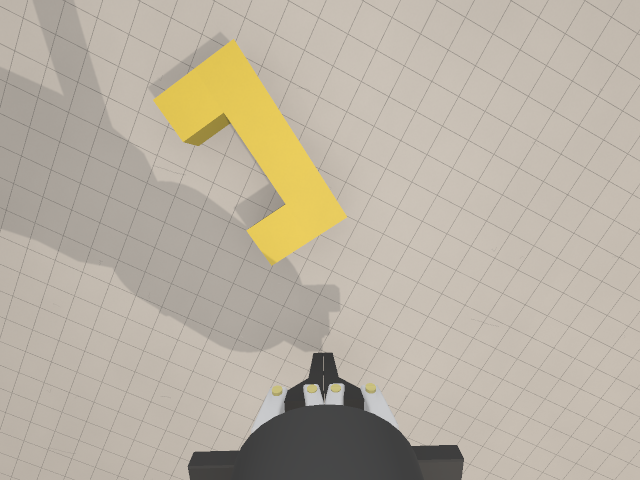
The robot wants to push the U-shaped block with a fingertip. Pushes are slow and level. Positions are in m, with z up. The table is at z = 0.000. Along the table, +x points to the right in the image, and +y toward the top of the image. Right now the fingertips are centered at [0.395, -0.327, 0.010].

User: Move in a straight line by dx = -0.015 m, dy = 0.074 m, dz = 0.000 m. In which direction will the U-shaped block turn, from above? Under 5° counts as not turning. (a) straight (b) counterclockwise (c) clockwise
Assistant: a
